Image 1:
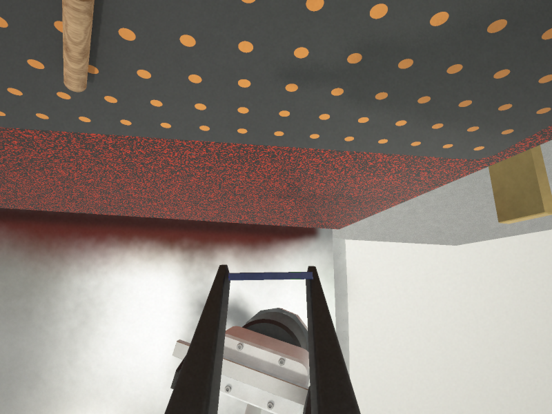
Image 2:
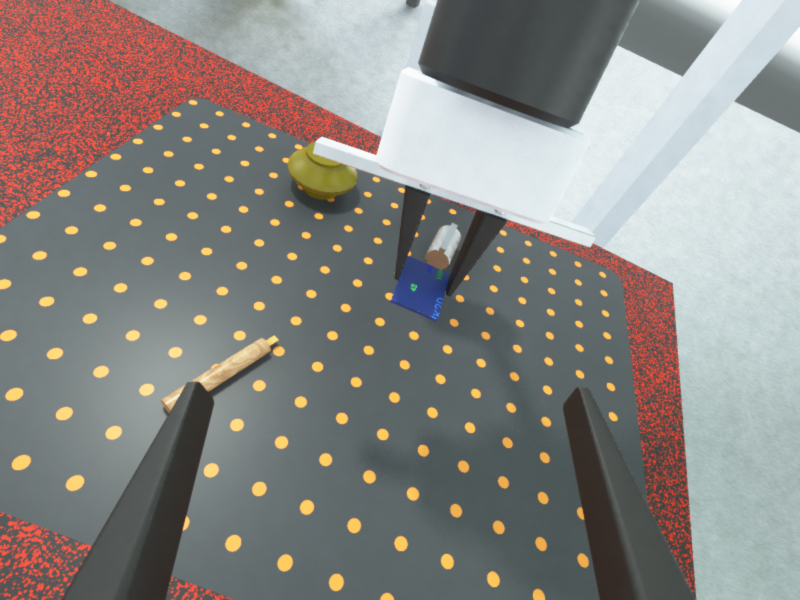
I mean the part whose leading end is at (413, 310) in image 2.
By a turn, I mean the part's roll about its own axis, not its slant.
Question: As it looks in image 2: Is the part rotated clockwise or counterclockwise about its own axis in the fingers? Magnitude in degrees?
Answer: 2° clockwise
